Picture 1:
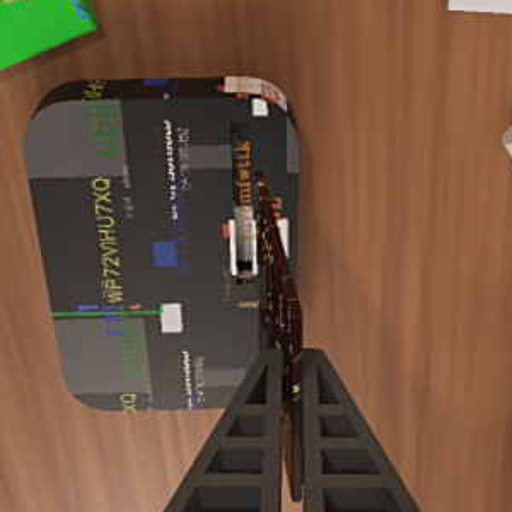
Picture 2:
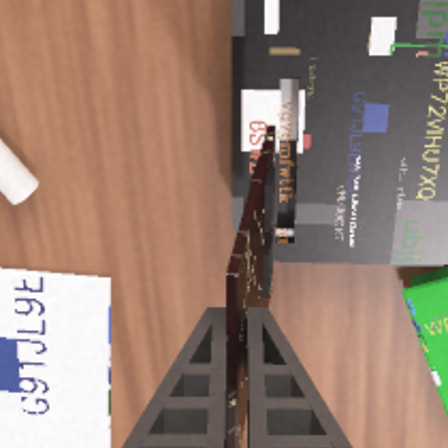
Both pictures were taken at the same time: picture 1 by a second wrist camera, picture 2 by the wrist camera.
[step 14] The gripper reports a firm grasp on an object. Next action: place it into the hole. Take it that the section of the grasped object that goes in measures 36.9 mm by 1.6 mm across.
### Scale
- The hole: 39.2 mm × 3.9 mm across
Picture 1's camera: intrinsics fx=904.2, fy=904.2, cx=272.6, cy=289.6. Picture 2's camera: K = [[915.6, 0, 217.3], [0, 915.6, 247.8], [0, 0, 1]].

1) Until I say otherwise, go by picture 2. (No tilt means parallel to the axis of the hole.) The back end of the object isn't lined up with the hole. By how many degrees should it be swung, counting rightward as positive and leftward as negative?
+6°

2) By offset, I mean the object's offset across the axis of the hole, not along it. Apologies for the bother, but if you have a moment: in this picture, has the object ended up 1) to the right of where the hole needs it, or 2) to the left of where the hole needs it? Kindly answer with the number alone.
2

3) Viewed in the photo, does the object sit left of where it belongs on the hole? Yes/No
Yes

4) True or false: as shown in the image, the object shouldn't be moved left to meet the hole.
True
